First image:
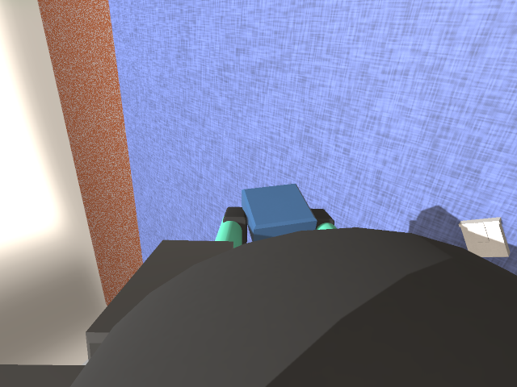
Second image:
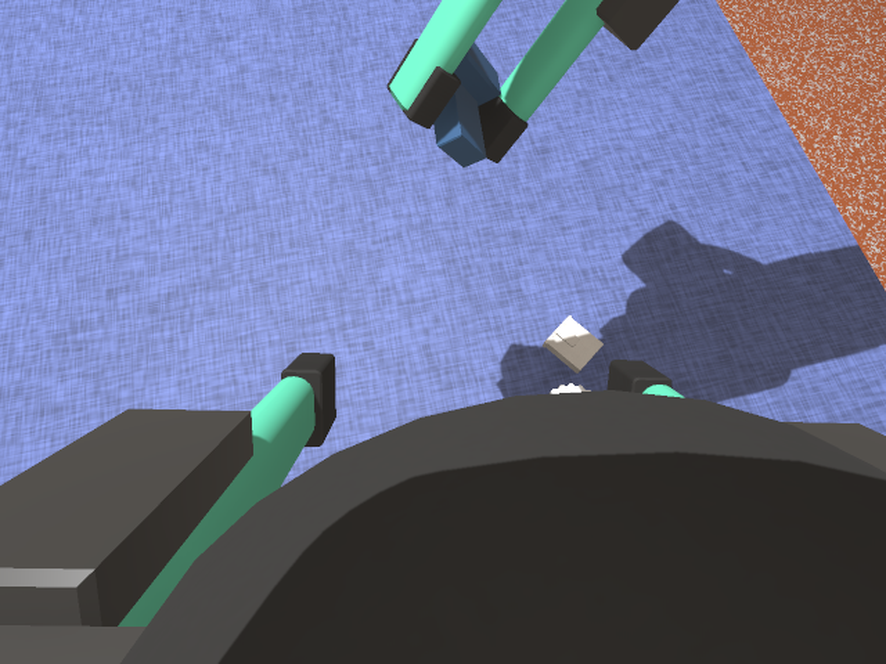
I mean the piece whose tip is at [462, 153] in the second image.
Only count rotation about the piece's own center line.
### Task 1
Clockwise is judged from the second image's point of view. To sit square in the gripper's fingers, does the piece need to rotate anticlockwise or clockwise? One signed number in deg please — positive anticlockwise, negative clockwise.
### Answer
+13

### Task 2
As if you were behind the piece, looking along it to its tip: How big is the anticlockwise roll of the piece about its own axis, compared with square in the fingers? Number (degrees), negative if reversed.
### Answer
+13
